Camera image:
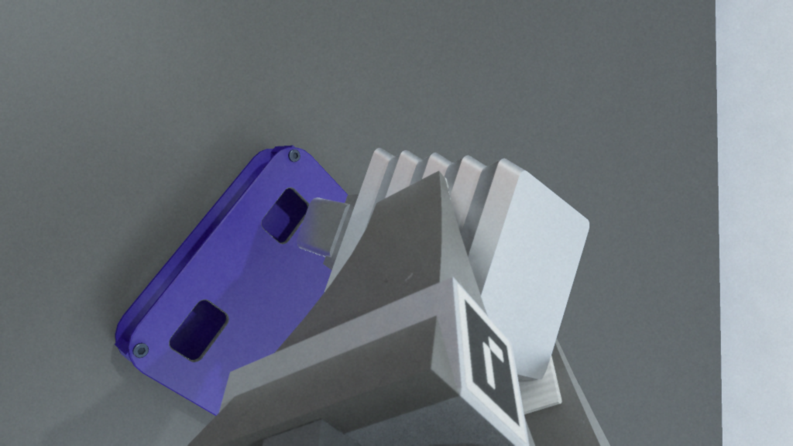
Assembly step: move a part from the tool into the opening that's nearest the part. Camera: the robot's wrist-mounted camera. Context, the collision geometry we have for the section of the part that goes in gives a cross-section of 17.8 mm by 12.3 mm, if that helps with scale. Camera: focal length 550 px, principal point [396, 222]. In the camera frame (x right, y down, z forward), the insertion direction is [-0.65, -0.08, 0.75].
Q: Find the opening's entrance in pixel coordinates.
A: [286, 215]

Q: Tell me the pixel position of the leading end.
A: [316, 226]

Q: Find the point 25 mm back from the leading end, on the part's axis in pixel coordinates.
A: [365, 238]

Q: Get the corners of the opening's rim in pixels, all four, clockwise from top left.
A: [289, 184], [312, 207], [283, 246], [259, 224]

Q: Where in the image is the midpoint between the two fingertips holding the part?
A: [466, 256]

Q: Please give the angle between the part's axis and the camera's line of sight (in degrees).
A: 38

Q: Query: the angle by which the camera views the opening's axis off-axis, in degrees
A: 30

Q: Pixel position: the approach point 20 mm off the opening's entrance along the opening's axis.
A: [316, 219]

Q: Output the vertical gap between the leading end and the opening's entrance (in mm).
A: 22.9

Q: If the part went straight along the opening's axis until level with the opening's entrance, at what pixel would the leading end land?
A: [282, 221]

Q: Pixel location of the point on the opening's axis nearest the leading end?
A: [320, 220]

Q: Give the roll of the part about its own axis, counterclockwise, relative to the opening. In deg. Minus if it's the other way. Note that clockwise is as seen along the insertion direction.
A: 20

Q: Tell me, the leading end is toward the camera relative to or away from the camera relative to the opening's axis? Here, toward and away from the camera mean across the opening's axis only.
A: toward

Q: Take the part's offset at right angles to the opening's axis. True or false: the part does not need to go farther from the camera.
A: False

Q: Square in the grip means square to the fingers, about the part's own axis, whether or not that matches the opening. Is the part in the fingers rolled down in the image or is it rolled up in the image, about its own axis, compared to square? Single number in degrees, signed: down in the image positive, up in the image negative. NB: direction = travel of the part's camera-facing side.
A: 20

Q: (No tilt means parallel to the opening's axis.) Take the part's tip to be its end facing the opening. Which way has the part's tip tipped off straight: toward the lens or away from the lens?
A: Toward the lens, by 5°.

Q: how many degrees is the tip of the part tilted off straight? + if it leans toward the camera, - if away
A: +5°

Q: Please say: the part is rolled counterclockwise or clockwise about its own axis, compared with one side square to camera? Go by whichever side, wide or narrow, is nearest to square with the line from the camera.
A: clockwise

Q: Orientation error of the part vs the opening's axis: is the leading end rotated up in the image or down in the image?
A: up

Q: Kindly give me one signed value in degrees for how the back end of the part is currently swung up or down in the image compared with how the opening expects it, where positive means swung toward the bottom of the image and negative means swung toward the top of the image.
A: +4°
